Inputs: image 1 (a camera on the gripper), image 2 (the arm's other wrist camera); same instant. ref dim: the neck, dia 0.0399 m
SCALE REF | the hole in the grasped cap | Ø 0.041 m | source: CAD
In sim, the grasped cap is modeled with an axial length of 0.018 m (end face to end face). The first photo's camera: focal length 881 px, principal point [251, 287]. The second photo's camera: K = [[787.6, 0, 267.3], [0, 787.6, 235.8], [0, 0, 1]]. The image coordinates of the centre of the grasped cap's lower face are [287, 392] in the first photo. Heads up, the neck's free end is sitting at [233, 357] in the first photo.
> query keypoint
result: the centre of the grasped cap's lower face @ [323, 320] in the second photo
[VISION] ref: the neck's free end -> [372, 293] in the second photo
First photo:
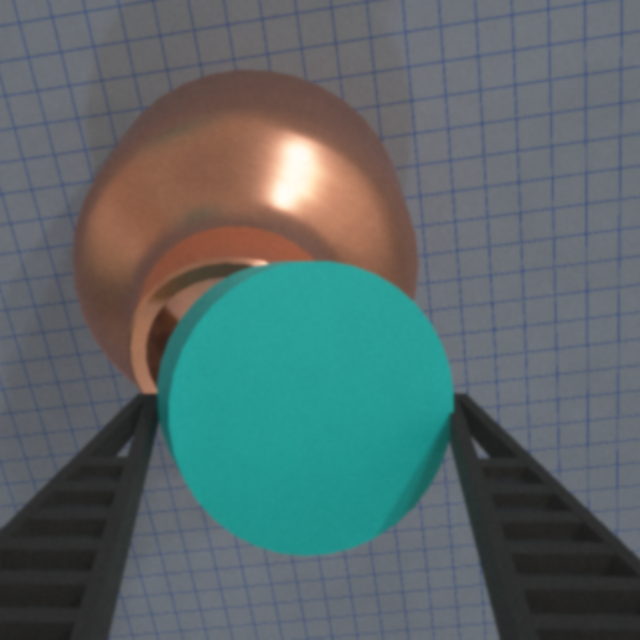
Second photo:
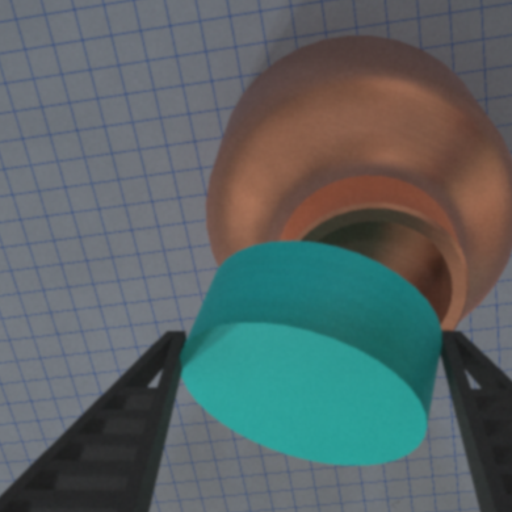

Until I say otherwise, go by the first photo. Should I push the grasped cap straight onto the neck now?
No. Swing the grasped cap's back end 13 degrees left and 25 degrees away from the camera, pivoting on its leading end. Move the grasped cap 10.2 mm left. Then guide it straight on.
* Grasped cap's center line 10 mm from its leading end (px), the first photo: [302, 400]
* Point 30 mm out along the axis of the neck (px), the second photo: [384, 379]
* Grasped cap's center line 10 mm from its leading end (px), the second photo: [310, 362]
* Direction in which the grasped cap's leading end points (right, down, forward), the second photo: [0.29, -0.73, 0.63]
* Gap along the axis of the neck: 11.4 mm
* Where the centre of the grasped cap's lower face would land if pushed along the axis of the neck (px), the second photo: [322, 291]
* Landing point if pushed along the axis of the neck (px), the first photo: [287, 359]
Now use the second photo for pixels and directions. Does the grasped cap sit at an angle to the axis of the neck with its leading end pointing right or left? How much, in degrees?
17 degrees right
